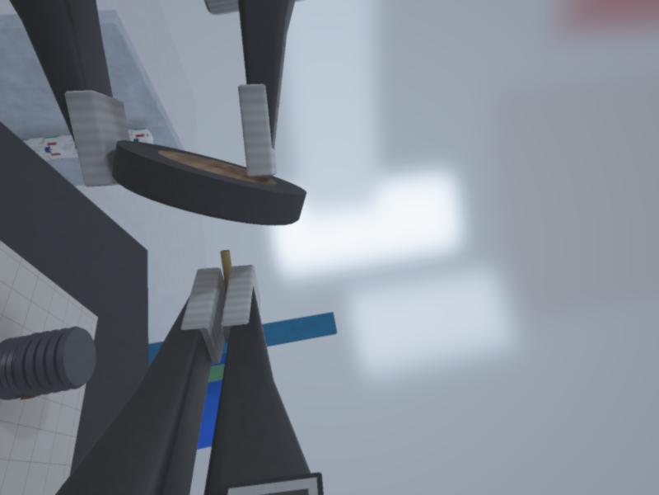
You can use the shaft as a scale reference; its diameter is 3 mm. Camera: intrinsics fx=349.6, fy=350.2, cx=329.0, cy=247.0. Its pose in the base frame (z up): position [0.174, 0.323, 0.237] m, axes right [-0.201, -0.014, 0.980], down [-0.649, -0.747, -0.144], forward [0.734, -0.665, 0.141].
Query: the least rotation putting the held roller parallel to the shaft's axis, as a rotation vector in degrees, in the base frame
[-17, 9, -2]
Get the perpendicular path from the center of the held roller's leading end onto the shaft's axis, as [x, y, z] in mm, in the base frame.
[-0.1, 0.0, 1.1]
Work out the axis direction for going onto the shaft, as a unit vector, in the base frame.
[-0.45, -0.89, -0.05]
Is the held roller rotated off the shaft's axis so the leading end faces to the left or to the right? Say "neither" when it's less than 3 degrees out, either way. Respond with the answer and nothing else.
left
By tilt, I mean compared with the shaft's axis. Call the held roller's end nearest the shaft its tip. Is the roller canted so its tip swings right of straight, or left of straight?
Left
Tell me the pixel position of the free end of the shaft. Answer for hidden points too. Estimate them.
(224, 251)
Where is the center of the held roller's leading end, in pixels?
(214, 197)
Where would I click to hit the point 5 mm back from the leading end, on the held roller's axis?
(217, 181)
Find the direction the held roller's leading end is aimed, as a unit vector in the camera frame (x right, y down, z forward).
[-0.28, 0.93, 0.23]
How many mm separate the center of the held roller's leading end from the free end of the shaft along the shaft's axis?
17.6 mm
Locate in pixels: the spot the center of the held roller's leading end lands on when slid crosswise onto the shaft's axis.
(217, 196)
